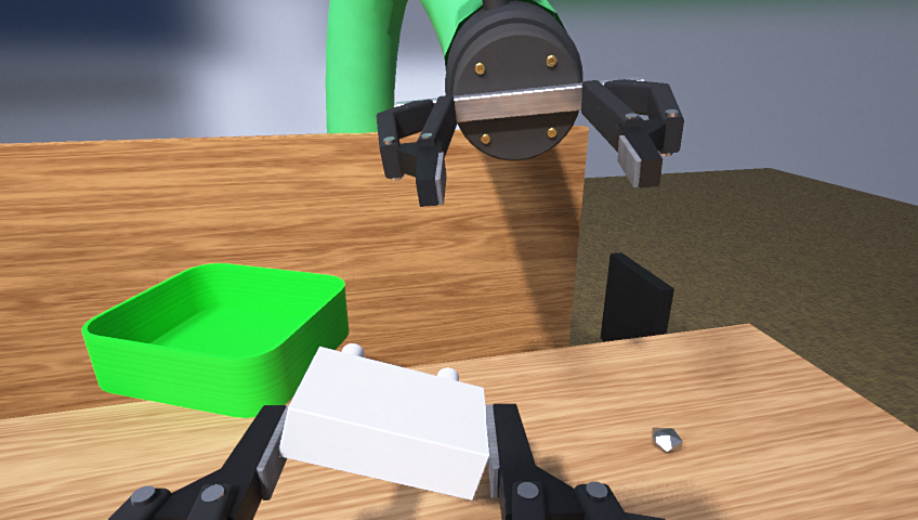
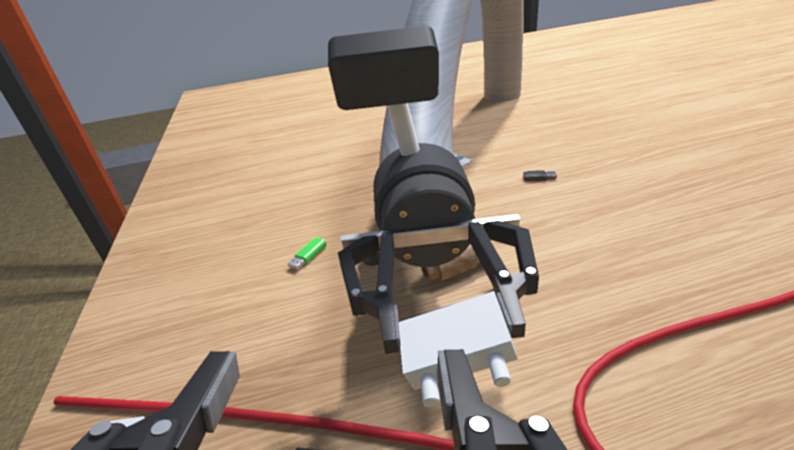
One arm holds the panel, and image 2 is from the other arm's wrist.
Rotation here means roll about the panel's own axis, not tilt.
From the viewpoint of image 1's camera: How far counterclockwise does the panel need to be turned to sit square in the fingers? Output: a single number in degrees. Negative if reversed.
17

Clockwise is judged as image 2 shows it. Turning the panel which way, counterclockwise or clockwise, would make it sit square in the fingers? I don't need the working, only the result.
Clockwise

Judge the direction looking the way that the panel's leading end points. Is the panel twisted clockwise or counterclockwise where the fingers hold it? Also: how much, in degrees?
Clockwise, 17°

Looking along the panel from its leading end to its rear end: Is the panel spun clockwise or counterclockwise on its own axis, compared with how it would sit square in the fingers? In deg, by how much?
Counterclockwise, 17°
